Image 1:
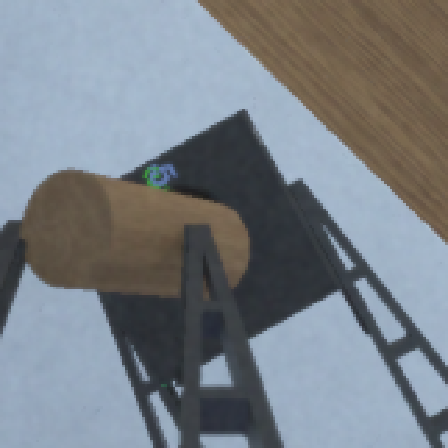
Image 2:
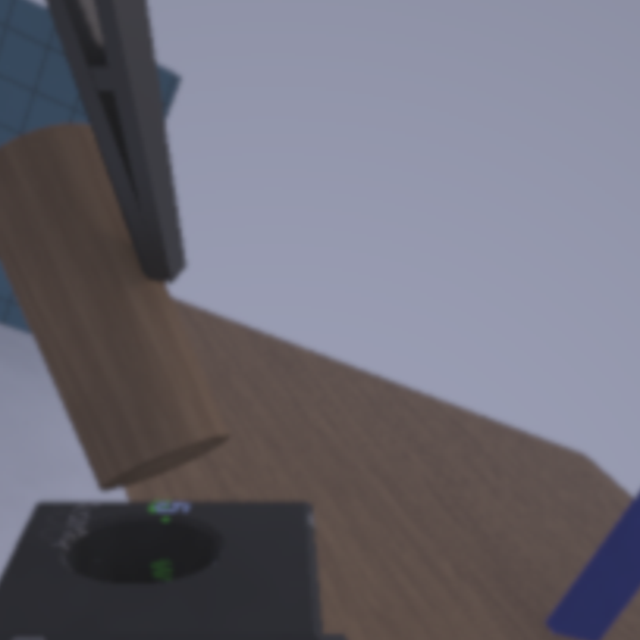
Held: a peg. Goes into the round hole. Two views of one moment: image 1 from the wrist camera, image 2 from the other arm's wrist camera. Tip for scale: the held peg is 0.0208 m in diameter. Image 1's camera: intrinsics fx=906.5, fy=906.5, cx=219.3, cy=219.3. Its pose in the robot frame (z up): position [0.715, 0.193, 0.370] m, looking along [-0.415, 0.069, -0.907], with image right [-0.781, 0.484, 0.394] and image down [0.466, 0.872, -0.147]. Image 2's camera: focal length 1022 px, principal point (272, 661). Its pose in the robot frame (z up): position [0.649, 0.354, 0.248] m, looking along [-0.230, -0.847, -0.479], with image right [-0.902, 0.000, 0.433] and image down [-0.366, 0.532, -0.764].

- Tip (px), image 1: (207, 250)
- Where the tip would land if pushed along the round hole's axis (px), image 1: (207, 243)
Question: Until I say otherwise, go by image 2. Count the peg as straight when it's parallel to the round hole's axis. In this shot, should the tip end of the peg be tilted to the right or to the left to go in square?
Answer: It should be tilted to the left.
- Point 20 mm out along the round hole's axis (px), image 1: (179, 248)
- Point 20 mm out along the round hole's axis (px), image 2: (133, 423)
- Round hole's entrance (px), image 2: (142, 546)
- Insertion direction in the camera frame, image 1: [-0.02, -0.07, 1.00]
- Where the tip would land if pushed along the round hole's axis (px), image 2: (170, 556)
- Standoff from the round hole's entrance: 15.2 mm
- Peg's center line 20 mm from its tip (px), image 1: (153, 241)
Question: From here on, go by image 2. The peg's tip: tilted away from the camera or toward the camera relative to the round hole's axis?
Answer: Toward
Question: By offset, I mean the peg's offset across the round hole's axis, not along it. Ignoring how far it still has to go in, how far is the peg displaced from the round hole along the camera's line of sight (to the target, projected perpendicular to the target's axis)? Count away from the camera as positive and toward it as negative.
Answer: -4.2 mm
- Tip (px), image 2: (165, 463)
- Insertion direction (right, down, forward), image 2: [0.00, 0.85, 0.53]
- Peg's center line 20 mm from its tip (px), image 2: (110, 335)
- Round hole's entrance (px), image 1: (181, 240)
